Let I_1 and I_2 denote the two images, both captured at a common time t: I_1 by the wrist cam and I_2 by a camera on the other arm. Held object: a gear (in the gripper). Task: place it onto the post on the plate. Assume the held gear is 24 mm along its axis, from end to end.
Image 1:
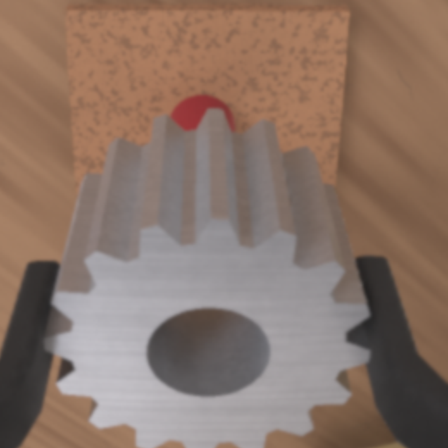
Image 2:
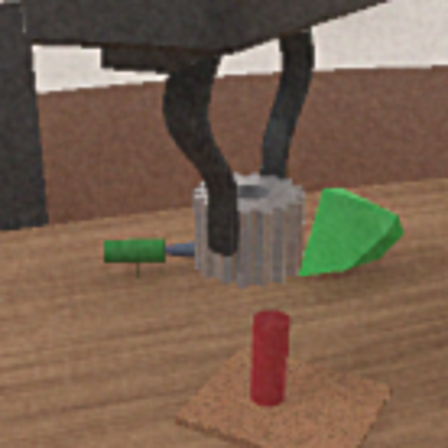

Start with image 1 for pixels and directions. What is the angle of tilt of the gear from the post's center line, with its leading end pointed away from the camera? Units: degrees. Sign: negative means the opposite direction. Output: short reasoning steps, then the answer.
Leading end at [206, 228]
20 mm back along its center line: [208, 330]
If it were straight, that would be at [208, 330]
The difference has a component of 0.0 px further from the camera
At about 6.95 px/mm, that's 0.0 / 6.95 = 0.0 mm
Its rear end leans asin(0.0 / 20) = 0° that way
=> 0

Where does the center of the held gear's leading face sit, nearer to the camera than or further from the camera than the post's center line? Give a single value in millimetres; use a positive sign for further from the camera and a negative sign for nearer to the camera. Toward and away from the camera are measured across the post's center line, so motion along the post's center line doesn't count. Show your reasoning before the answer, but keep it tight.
Image 1: leading end at [206, 228], post at [202, 213]
Image 2: leading end at [248, 263], post at [271, 319]
Let g be the gap along the axis, d the offset away from image 1's camera, and s the offset to the right in image 1
s ≈ 0.6 mm
In image 1 it looks 1.9 mm out along the axis: 0.54 g + 0.84 d = 1.9
In image 2 it looks 17.1 mm out along the axis: 0.87 g - 0.19 d + 0.46 s = 17.1
Solving: g = 17.4 mm, d = -8.9 mm
=> -8.9
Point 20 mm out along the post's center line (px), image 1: [202, 295]
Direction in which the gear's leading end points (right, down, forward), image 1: [0.02, -0.35, 0.94]
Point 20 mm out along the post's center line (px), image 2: [274, 262]
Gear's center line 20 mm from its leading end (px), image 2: [249, 203]
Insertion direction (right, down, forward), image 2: [0.05, 0.89, 0.46]
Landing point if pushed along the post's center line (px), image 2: [246, 311]
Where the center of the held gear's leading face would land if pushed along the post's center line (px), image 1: [205, 161]
